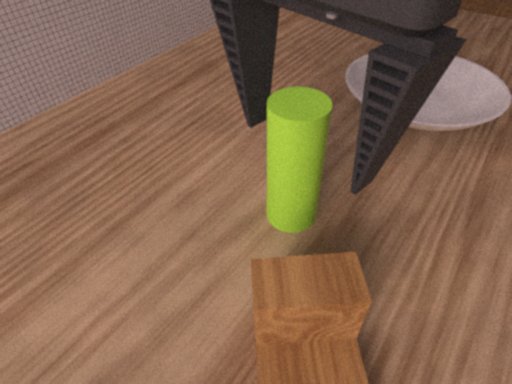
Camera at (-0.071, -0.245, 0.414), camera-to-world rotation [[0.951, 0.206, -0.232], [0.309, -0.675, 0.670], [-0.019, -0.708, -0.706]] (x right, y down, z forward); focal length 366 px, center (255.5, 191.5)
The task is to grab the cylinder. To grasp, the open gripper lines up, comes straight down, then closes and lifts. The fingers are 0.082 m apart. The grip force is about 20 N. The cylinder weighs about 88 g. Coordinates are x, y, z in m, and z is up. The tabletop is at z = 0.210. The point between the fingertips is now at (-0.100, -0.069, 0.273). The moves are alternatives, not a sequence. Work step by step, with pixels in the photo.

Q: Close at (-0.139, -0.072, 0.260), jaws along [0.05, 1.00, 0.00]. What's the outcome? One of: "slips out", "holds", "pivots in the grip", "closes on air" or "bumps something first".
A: Open fingertips: (215, 200) and (263, 124)
Their height above the table: 0.050 m
Way in: clear.
Between the pads: nothing. They close 0.007 m to the side of it.
Answer: closes on air

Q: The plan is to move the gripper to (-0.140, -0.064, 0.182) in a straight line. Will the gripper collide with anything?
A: Path of the gripper's tip: (304, 151) to (249, 226)
Height above the table: 0.063 m to -0.028 m
After 0.057 m, the body of the gripper hits the cylinder at (267, 104).
Answer: Yes.

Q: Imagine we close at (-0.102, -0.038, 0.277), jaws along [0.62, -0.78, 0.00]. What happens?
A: Open fingertips: (287, 88) and (343, 153)
Their height above the table: 0.067 m
Way in: clear.
The fingers overlap it by 0.026 m from their tips.
They only catch its edge, so the first finger pushes it aside.
Answer: A finger catches its edge, and pushes it aside.

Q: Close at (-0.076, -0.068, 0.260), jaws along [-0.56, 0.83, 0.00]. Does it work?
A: Open fingertips: (315, 136) and (372, 221)
Their height above the table: 0.050 m
Way in: clear.
The fingers overlap it by 0.044 m from their tips.
They only catch its edge, so the first finger pushes it aside.
Answer: No.

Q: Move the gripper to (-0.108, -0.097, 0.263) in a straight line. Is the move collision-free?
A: Path of the gripper's tip: (304, 151) to (279, 190)
Height above the table: 0.063 m to 0.053 m
Nothing is in the way.
Answer: Yes.

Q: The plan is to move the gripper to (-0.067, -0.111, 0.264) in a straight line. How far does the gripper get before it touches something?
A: Path of the gripper's tip: (304, 151) to (345, 223)
Height above the table: 0.063 m to 0.054 m
After 0.018 m, a finger hits the cylinder at (277, 113).
Answer: About 0.018 m
